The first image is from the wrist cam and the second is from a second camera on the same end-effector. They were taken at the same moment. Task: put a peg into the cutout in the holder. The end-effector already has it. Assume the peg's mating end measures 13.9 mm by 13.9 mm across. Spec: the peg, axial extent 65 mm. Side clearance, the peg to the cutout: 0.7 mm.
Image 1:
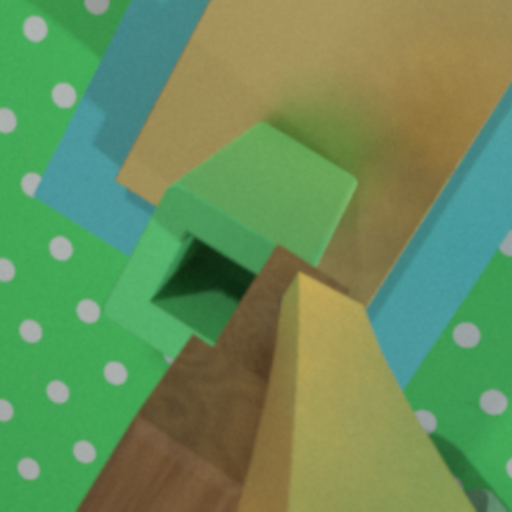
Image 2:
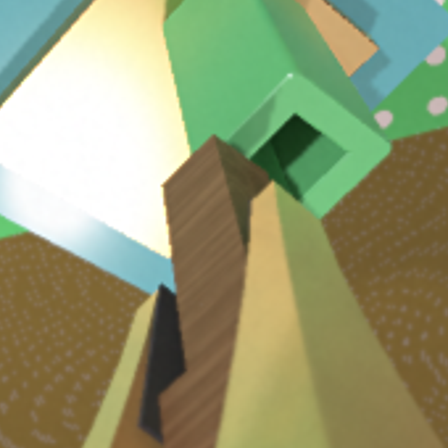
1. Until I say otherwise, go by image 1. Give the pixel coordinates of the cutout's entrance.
(203, 291)
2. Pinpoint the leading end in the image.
(292, 297)
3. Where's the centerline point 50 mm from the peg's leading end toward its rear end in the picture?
(212, 466)
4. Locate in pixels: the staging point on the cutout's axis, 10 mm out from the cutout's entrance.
(185, 313)
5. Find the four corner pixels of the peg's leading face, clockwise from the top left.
(280, 248), (343, 288), (305, 346), (243, 305)
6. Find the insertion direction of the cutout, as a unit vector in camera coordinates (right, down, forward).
[0.19, -0.16, 0.97]
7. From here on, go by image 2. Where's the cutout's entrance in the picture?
(295, 161)
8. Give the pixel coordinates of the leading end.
(214, 176)
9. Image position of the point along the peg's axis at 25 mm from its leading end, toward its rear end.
(237, 270)
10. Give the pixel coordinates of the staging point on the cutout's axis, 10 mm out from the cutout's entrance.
(309, 193)
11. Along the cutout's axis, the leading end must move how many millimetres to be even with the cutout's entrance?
4.4 mm
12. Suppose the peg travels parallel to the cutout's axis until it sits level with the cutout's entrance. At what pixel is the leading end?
(210, 162)
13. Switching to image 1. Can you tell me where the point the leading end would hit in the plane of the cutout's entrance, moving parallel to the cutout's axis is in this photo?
(297, 288)
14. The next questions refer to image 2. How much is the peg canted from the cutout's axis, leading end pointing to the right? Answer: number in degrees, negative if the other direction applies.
0
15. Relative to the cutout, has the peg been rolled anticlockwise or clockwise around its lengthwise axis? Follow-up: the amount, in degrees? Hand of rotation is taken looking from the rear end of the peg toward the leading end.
Clockwise, 2°
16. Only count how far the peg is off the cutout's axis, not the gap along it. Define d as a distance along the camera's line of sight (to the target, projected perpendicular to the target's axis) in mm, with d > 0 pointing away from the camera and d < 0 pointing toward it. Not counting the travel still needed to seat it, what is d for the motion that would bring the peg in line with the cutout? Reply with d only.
6.7
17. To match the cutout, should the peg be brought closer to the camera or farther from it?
Farther
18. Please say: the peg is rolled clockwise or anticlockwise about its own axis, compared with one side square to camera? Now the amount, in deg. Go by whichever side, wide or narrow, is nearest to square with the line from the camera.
Anticlockwise, 35°
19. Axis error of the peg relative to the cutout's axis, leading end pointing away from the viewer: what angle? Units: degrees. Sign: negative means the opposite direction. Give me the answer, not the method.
1
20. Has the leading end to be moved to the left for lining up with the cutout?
No
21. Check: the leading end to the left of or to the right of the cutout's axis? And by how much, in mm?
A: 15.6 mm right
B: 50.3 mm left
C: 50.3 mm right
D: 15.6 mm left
D
